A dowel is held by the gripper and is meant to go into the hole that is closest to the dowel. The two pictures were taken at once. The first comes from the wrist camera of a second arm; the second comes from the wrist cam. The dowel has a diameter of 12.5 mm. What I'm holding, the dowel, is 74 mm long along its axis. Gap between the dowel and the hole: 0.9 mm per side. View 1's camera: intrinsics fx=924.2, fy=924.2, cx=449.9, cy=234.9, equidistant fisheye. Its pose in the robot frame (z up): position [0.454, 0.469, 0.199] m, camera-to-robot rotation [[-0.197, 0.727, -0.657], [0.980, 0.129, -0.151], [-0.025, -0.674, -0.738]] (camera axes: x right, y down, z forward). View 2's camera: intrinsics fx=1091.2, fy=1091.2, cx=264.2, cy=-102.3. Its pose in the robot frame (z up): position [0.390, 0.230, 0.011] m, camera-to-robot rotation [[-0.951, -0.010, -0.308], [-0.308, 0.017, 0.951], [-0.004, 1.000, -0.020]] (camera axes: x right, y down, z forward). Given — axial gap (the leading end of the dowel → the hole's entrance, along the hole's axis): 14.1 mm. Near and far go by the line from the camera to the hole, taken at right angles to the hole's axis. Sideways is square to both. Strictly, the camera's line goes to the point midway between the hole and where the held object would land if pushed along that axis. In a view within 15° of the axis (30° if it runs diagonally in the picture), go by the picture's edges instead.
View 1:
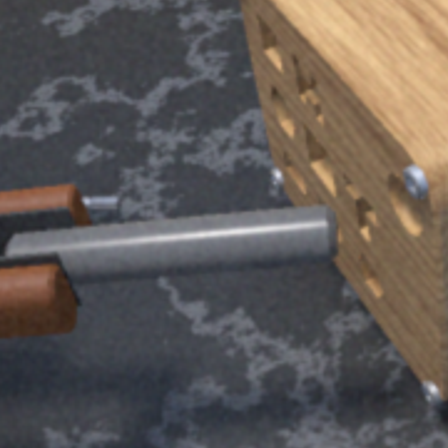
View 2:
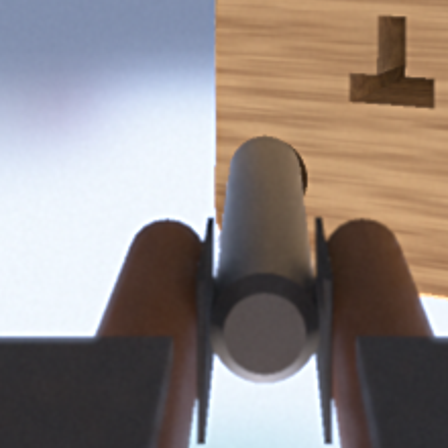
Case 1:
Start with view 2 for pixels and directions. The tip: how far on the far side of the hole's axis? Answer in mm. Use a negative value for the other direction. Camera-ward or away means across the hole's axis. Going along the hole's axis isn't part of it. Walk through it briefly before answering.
View 2: tip at (264, 168), hole at (273, 176)
View 1: tip at (337, 233), hole at (404, 204)
Let g be the gap along the axis, d the offset away from view 2's camera, and s the offset downward in view 2
s ≈ -1.9 mm
In view 2 it looks 0.8 mm out along the axis: 0.47 g + 0.88 d + 0.01 s = 0.8
In view 1 it looks 15.5 mm out along the axis: 0.95 g - 0.29 d - 0.11 s = 15.5
Solving: g = 14.1 mm, d = -6.6 mm
Answer: -6.6
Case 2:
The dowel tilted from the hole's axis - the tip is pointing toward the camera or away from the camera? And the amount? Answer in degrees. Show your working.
Tip at (264, 168)
50 mm back along its center line: (264, 262)
If it were straight, that would be at (108, 243)
The difference has a component of 115.8 px toward the camera
At about 6.31 px/mm, that's 115.8 / 6.31 = 18.4 mm
Its back end leans asin(18.4 / 50) = 22° that way, so its tip points away from the camera
Answer: away, 22 degrees
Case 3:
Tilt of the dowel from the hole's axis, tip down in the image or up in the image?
up
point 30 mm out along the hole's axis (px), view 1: (275, 263)
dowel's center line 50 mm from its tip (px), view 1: (111, 253)
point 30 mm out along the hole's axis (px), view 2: (197, 214)
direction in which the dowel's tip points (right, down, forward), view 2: [0.00, 0.00, 1.00]
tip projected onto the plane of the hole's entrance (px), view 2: (296, 153)
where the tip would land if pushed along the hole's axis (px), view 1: (394, 206)
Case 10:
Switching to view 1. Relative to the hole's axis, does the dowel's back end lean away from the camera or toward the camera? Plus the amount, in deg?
away, 17 degrees
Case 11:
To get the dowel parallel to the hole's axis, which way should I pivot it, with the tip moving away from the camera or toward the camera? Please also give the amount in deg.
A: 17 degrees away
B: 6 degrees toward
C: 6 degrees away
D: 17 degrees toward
A
